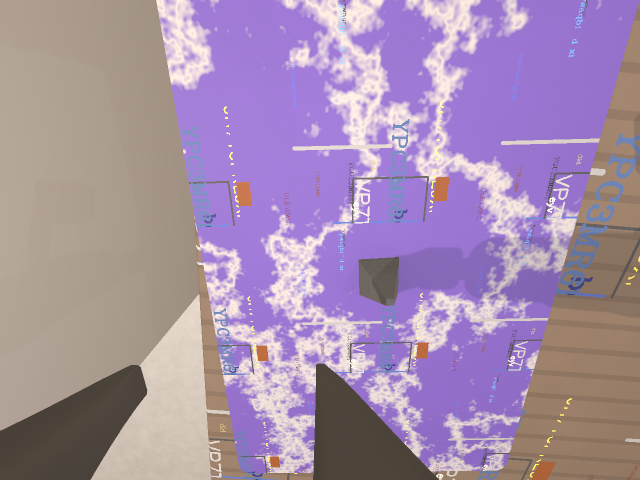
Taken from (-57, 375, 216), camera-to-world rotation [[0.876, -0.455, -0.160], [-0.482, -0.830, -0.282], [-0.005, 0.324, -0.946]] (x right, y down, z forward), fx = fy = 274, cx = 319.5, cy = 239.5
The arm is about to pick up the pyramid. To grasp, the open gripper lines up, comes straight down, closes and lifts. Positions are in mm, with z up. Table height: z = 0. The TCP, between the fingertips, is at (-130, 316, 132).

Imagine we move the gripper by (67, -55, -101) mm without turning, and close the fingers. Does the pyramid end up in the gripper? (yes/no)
yes

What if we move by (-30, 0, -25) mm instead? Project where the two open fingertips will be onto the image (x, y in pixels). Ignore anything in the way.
(127, 361) and (264, 360)

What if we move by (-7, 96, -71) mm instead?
(97, 157) and (221, 155)

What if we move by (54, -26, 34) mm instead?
(283, 470) and (534, 469)

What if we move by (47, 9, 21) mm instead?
(205, 355) and (444, 353)
